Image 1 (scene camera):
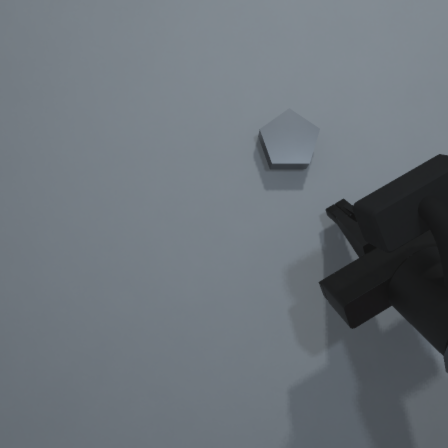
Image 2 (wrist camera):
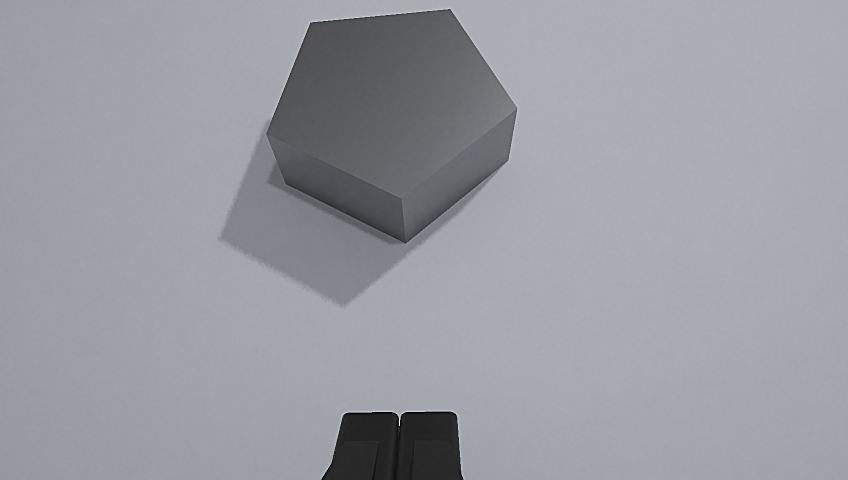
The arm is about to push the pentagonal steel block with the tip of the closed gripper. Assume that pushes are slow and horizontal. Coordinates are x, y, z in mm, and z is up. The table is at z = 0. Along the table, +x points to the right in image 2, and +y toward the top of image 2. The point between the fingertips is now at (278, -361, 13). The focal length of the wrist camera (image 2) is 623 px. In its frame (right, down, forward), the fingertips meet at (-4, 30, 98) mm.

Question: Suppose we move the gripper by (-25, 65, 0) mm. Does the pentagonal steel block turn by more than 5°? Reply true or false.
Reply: true

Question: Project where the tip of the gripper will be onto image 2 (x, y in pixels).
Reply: (284, 108)
